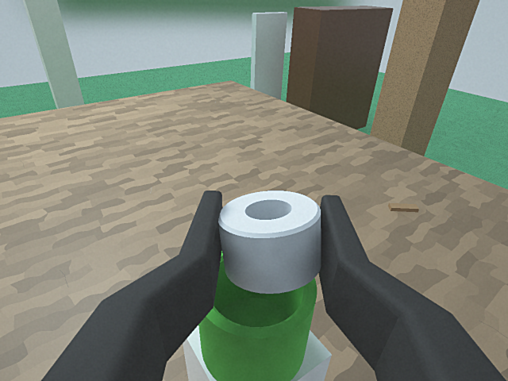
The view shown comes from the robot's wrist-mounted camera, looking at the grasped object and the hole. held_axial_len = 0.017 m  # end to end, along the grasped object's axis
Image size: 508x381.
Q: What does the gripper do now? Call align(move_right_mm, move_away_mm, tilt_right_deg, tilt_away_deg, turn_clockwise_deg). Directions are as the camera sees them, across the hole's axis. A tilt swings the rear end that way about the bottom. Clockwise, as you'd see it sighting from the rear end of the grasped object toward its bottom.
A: align(-4.6, 0.1, 8, -11, 0)

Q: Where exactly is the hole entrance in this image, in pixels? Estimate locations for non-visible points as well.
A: (256, 282)

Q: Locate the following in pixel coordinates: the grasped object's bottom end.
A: (272, 261)

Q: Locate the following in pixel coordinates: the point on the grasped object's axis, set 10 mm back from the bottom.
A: (270, 232)

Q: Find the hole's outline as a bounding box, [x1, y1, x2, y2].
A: [208, 248, 303, 324]

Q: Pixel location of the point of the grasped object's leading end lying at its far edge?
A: (274, 236)

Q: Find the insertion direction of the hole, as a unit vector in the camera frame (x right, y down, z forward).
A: [-0.03, 0.84, 0.55]

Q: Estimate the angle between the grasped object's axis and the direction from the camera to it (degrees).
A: 55.6

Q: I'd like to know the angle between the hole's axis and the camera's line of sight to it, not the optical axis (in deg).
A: 40.9

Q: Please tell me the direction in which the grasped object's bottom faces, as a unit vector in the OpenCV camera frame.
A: [0.09, 0.93, 0.37]

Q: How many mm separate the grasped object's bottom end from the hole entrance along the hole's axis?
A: 9.8 mm

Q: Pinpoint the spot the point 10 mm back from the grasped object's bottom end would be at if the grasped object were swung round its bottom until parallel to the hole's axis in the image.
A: (274, 236)

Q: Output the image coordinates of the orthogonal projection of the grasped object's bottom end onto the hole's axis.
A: (257, 259)
